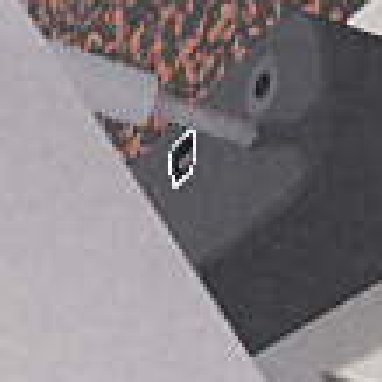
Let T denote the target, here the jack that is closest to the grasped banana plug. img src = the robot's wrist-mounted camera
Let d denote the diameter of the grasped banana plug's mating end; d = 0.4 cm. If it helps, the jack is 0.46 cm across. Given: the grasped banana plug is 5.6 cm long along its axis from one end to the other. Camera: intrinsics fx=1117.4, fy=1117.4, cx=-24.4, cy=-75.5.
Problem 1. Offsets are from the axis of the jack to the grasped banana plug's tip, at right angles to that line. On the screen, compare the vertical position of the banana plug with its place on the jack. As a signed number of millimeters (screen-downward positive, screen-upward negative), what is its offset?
+7.7 mm
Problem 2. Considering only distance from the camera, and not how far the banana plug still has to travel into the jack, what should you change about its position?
Move it farther from the camera
